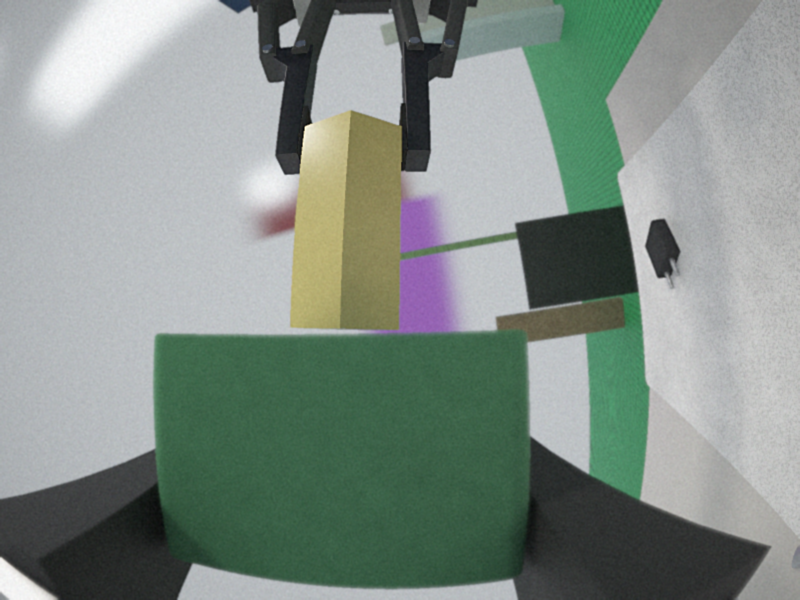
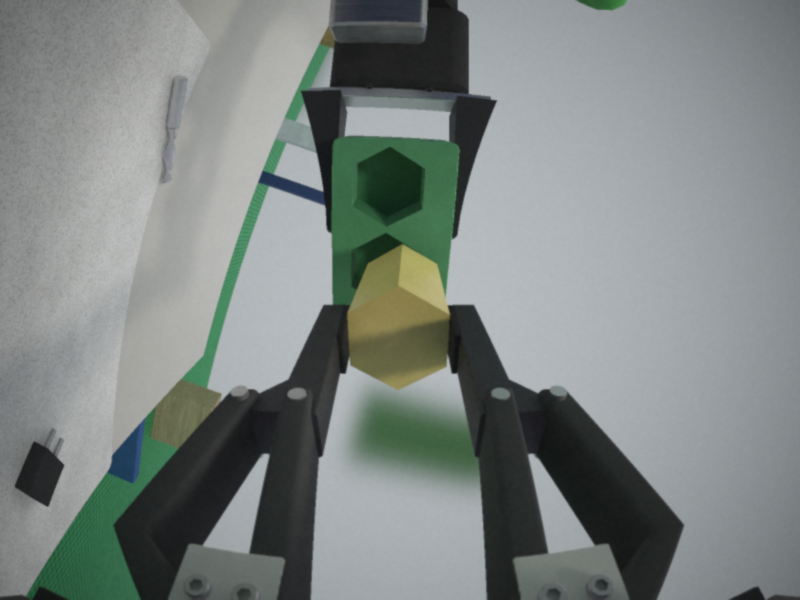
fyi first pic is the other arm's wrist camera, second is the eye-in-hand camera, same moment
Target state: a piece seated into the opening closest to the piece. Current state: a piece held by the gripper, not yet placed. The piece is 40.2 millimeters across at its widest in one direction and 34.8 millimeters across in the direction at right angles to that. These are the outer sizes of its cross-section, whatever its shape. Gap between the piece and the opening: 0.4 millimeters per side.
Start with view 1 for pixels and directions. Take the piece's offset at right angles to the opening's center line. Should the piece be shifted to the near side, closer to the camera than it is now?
Yes
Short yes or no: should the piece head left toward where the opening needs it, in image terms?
No
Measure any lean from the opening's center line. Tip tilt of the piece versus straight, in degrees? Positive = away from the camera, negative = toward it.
+6°
